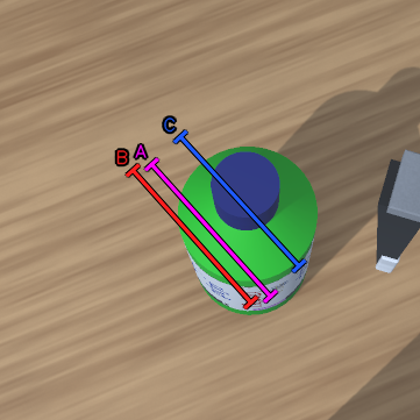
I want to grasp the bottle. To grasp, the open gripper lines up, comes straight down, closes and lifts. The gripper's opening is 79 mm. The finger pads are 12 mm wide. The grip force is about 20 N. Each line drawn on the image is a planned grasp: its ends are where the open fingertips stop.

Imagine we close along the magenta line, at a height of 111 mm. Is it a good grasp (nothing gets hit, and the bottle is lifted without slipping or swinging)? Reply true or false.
false
